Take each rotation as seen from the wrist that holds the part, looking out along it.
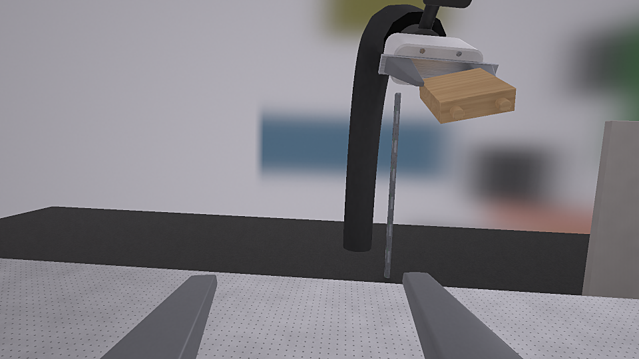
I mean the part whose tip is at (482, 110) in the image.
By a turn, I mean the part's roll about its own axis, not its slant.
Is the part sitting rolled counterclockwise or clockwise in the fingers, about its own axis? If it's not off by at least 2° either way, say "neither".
clockwise
